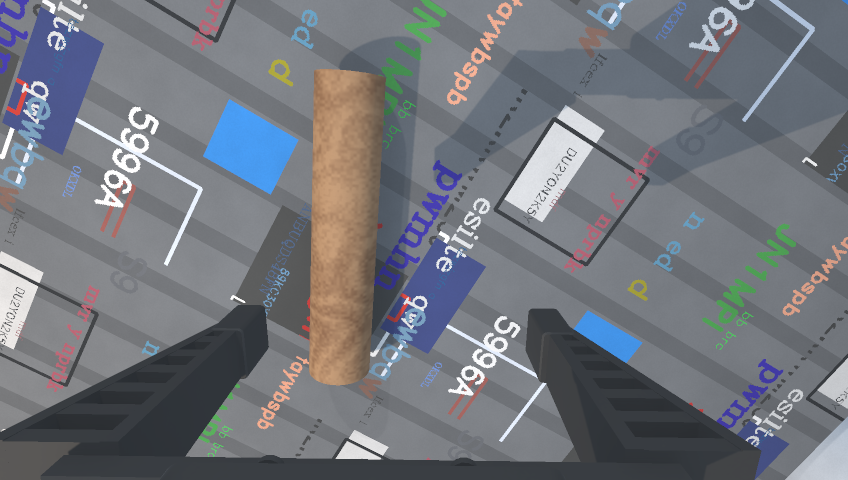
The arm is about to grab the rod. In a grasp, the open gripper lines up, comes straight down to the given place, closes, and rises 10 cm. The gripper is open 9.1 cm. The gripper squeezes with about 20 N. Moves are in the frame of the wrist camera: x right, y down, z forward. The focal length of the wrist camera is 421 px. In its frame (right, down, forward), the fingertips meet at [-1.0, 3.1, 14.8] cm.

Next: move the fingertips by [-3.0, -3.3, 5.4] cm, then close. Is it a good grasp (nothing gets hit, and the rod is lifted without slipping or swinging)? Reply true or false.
false
